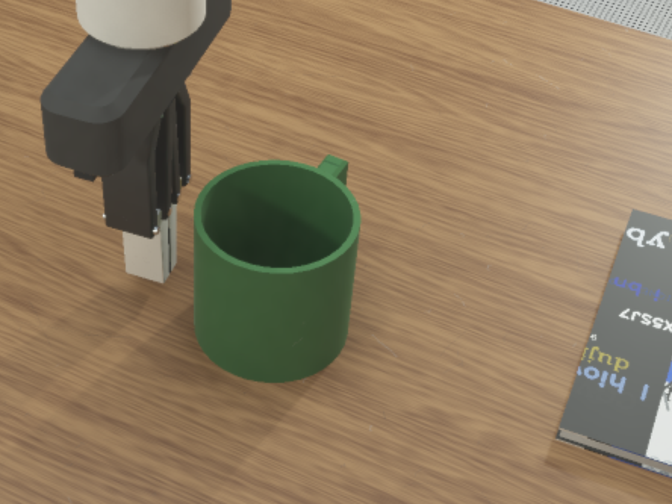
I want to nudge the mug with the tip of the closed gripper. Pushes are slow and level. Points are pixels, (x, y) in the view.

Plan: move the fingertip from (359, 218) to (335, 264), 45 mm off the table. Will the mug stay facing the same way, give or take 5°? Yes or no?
No
